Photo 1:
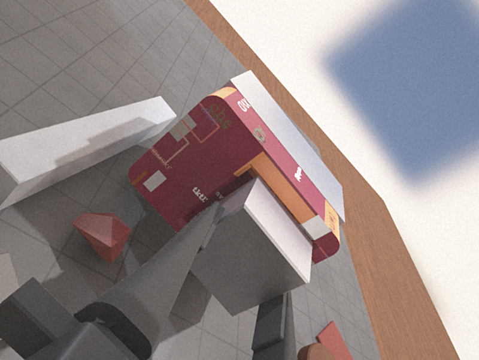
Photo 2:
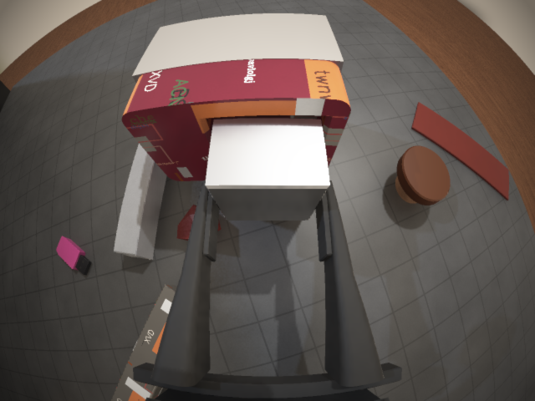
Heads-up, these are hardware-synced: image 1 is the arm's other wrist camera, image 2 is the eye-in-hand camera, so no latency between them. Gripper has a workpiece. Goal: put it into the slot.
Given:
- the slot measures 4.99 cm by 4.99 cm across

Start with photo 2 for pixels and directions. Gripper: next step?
Move the workpiece 5.1 mm to the far side. Then slide it straight in.
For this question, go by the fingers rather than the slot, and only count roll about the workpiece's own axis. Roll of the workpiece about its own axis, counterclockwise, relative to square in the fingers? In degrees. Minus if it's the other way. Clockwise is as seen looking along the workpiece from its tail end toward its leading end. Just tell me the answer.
0.0
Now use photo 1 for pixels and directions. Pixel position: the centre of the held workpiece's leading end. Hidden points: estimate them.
(252, 228)
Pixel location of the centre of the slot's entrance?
(244, 232)
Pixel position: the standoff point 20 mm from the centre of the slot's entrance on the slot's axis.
(234, 256)
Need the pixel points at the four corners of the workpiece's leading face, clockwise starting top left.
(198, 216), (258, 176), (309, 240), (246, 272)
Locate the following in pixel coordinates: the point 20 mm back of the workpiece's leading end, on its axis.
(243, 251)
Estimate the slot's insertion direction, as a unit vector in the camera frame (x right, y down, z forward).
[0.24, -0.40, 0.89]
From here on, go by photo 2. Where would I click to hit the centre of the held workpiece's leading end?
(267, 145)
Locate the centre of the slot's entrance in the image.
(266, 151)
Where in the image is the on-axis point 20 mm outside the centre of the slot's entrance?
(267, 188)
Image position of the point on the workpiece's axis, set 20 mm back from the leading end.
(267, 184)
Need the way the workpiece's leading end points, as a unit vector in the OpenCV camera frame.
[0.00, -0.94, 0.34]
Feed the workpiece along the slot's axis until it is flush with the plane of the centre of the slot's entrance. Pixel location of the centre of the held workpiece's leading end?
(267, 145)
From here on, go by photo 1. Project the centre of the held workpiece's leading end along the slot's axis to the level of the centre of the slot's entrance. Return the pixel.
(252, 228)
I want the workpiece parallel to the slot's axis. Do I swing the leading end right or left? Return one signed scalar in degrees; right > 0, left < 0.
0.0
